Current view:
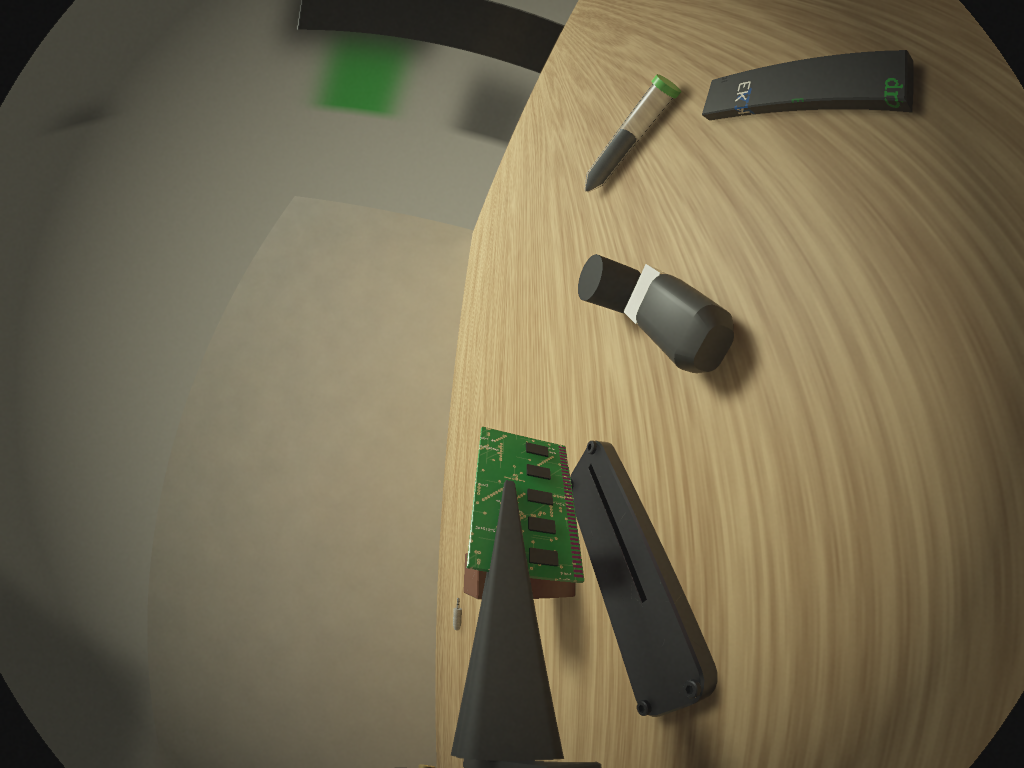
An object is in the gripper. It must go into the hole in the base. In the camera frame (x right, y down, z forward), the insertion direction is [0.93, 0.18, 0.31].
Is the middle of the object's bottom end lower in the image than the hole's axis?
no

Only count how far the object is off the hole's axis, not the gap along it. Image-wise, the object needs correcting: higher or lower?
Lower

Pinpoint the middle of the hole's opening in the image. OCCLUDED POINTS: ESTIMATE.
(614, 526)

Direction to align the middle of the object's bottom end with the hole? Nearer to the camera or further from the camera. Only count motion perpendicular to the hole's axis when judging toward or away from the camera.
nearer

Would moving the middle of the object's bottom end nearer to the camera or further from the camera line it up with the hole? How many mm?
nearer, 3.6 mm

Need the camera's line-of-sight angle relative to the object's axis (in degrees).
68°

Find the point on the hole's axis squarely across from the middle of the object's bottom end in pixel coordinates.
(576, 525)

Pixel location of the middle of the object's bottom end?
(573, 505)

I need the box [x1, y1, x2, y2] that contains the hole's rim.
[588, 463, 646, 603]

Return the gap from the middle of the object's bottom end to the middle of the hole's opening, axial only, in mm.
18.5 mm

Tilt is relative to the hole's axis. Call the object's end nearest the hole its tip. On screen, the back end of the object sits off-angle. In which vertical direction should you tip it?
Down

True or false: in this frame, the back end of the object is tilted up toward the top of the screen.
True

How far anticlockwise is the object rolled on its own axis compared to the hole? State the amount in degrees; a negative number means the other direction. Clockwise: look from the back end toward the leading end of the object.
-2

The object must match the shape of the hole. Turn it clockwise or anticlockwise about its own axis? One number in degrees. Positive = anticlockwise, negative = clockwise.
2

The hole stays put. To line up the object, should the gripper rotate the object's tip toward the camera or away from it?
Rotate the tip 6° away from the camera.

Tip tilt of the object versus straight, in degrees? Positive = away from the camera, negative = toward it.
-6°

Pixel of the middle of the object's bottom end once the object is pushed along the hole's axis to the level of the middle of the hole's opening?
(610, 506)

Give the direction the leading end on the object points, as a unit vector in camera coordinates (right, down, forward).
[0.95, 0.25, 0.17]
